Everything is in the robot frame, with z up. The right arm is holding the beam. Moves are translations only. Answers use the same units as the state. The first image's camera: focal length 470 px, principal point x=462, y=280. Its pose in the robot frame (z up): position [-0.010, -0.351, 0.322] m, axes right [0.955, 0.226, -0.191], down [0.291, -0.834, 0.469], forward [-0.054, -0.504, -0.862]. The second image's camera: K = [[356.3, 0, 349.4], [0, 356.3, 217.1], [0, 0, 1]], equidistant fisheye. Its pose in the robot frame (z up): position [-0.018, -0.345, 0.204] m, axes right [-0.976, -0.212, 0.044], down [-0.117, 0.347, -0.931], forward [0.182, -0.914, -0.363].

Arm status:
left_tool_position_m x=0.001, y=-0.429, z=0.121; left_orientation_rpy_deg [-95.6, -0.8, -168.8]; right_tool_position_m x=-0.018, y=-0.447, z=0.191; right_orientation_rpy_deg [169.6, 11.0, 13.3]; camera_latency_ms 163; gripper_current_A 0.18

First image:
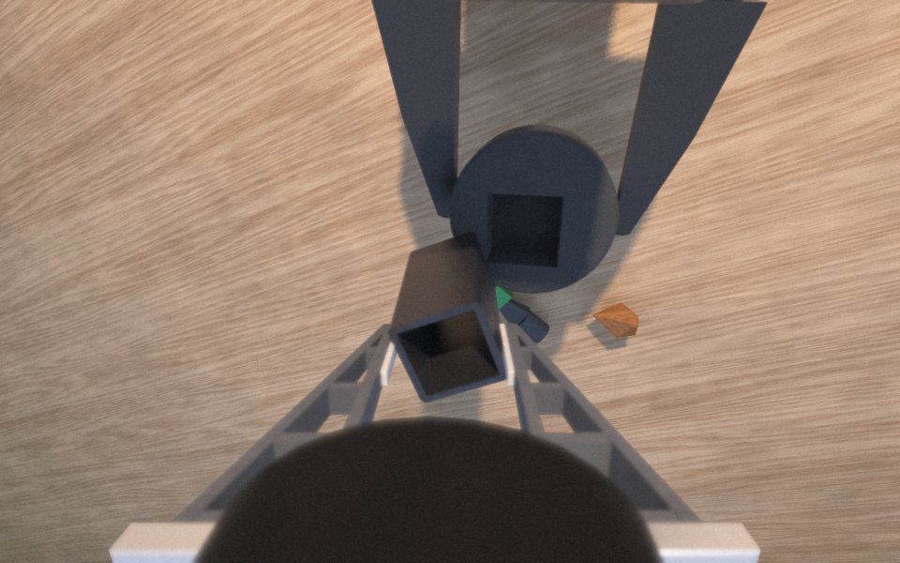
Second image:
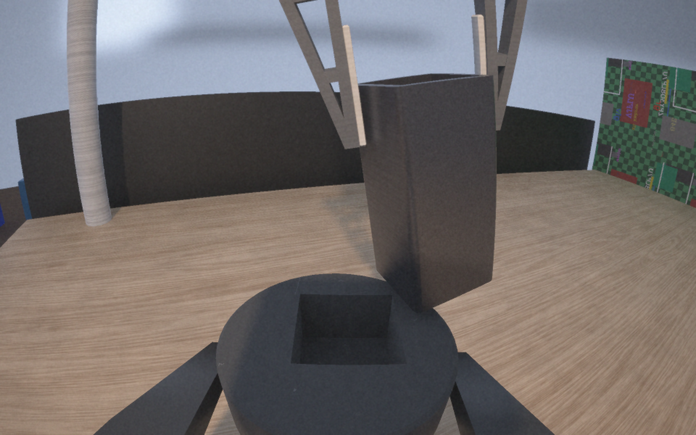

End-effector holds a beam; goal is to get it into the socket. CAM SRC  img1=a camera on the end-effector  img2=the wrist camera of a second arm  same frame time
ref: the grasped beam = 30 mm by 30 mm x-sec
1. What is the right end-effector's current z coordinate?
0.191 m
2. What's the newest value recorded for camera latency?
163 ms
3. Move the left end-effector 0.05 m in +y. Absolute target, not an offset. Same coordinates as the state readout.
x=0.001, y=-0.379, z=0.121
